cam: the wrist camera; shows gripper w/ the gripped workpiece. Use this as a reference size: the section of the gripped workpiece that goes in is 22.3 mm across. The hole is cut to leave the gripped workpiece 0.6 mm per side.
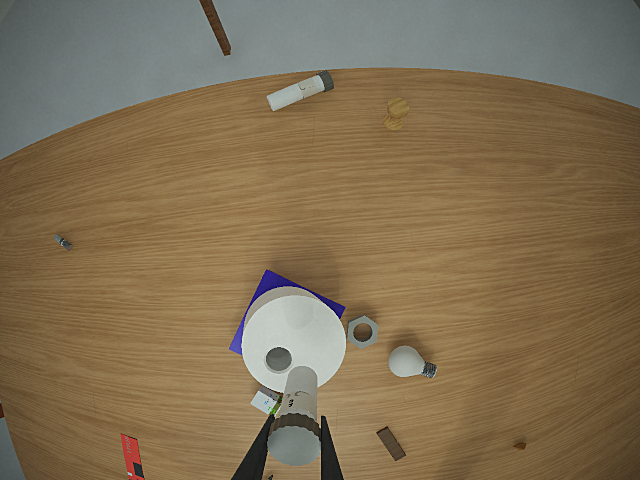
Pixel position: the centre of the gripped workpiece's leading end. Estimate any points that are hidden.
[302, 378]
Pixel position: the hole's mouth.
[279, 359]
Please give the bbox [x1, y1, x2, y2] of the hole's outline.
[265, 347, 292, 371]
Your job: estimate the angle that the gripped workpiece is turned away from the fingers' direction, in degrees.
0 degrees
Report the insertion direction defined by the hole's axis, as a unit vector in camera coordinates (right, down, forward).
[-0.20, 0.02, 0.98]
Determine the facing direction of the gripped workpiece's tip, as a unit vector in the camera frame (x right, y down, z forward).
[0.00, 0.00, 1.00]
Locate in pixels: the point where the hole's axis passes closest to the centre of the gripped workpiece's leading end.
[284, 382]
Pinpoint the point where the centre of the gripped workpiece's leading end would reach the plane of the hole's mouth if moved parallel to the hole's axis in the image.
[294, 356]
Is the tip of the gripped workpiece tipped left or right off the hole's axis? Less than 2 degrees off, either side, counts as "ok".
Right
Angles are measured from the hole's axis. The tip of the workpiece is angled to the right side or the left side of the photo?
It is angled to the right side.
